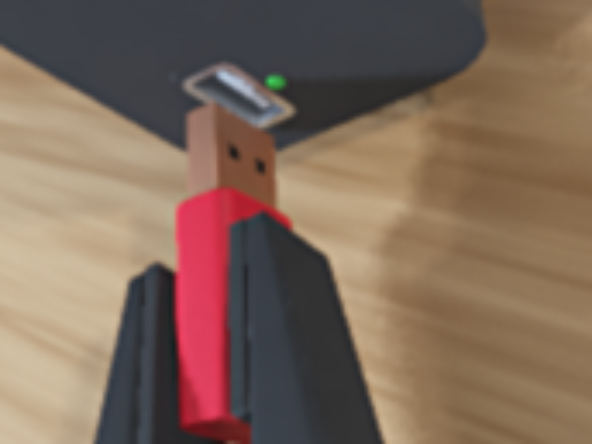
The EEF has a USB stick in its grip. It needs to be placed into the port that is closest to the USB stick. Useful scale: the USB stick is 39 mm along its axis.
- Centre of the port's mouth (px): (239, 98)
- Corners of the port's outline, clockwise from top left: (189, 84), (224, 67), (287, 111), (254, 126)
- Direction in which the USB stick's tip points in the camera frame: [-0.03, -0.92, 0.39]
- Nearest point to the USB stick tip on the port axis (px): (240, 112)
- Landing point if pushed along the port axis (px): (230, 110)

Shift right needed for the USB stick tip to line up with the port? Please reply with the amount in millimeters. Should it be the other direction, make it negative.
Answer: 1.3

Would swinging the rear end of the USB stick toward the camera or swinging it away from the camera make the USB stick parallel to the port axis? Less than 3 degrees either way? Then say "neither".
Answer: neither

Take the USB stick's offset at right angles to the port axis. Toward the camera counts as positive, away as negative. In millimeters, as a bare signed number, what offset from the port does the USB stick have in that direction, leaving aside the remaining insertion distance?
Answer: -2.7

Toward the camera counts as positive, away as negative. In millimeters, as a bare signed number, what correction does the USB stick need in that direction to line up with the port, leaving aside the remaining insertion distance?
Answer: 2.7

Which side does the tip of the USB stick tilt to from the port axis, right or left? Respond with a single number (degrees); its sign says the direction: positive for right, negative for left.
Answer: 1
